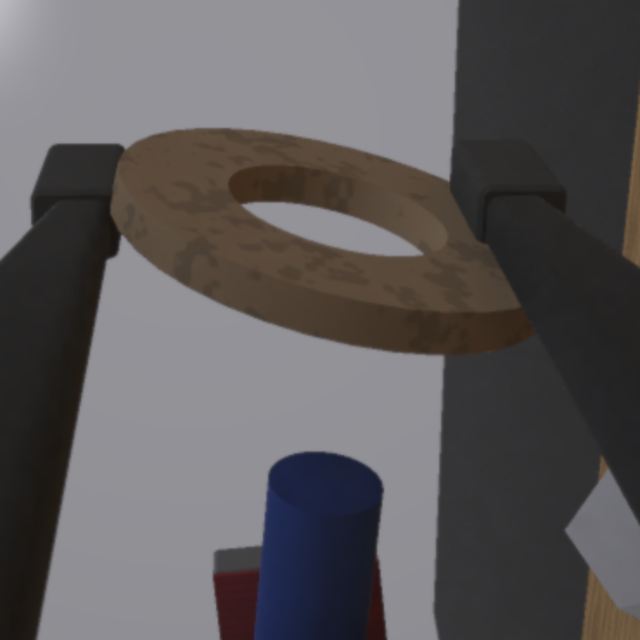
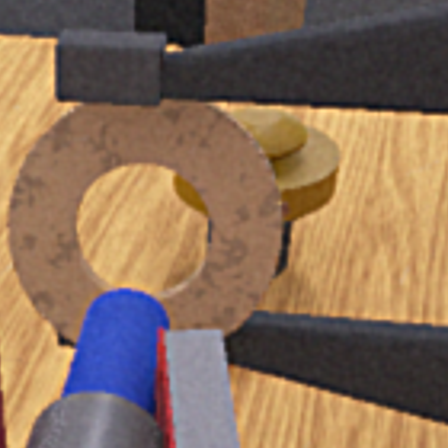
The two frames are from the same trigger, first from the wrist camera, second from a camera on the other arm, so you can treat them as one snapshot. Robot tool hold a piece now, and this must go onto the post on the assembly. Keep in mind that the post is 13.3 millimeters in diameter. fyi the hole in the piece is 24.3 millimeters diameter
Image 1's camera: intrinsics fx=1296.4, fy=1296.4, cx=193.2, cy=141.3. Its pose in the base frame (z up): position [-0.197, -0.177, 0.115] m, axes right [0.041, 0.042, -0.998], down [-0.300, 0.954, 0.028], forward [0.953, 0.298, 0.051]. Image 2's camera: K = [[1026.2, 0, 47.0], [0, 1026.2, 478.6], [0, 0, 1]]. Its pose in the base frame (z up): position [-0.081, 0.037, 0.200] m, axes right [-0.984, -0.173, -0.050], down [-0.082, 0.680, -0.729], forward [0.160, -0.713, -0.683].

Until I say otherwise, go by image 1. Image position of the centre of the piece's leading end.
[327, 246]
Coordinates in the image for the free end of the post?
[325, 481]
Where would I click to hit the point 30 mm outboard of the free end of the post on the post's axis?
[350, 240]
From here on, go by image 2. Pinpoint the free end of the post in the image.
[126, 327]
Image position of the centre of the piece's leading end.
[141, 235]
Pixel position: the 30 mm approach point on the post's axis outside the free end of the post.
[146, 244]
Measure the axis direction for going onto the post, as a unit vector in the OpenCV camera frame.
[-0.18, 0.60, -0.78]
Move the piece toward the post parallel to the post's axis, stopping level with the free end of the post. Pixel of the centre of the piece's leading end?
[121, 313]
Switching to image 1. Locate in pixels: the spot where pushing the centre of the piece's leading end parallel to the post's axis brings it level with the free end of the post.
[305, 476]
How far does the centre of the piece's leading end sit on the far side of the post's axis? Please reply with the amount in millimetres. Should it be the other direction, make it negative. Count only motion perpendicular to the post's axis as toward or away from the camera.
0.6
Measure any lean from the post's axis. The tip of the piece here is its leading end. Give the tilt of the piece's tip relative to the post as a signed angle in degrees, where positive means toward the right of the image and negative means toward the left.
-9°
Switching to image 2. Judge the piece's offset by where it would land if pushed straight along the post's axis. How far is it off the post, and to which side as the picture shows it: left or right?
1.3 mm to the left
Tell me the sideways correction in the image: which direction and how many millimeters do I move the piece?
Right, 1.3 mm
